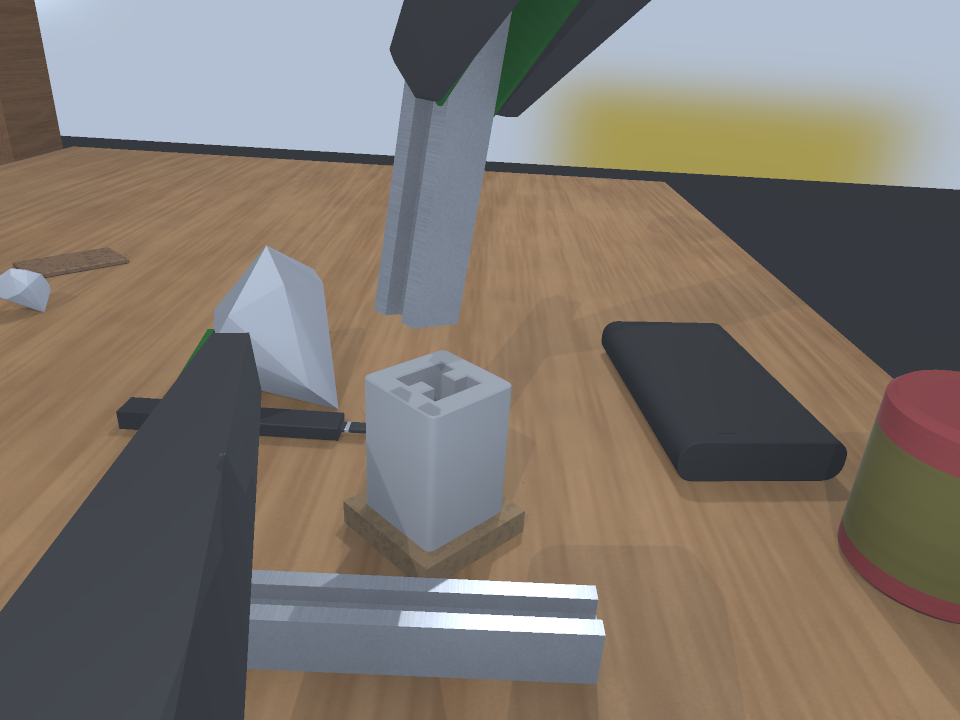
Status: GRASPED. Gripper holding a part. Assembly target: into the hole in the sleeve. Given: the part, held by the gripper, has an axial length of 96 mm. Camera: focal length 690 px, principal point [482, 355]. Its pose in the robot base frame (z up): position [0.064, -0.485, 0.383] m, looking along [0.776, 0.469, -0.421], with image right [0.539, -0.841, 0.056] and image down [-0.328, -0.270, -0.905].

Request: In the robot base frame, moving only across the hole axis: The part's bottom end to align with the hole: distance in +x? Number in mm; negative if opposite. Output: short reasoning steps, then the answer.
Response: Move right ≈ 5.7 mm, along [0.59, -0.81, 0.00]
Move away from the camera ≈ 0.9 mm, along [0.81, 0.59, 0.00]
x: 5.7 × 0.59 + 0.9 × 0.81 = 4.1 mm
=> 4.1

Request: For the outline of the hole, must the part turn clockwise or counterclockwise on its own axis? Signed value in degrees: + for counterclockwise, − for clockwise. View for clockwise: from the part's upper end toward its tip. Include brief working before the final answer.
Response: Across its tip, its midline runs from [393, 319] to [437, 314]
Matched to the hole, that would run from [392, 318] to [438, 315]
So it's rolled about 1° counterclockwise
=> -1

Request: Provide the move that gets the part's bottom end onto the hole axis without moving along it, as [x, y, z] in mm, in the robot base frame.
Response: [4.1, -4.1, 0.0]

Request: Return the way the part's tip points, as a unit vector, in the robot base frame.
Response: [-0.16, 0.04, -0.99]

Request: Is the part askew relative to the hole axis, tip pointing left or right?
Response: Left

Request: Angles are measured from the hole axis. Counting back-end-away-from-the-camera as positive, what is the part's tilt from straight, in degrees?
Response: 6 degrees

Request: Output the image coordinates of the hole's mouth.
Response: [438, 379]

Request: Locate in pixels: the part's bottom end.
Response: [416, 316]

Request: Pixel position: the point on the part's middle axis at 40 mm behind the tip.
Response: [443, 140]

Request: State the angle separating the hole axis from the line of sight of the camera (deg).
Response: 63 degrees

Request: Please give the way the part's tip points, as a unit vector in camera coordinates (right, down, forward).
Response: [-0.18, 0.94, 0.31]

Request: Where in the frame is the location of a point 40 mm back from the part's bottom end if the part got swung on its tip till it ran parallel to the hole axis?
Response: [419, 139]

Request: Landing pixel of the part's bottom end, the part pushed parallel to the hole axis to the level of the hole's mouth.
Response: [415, 381]
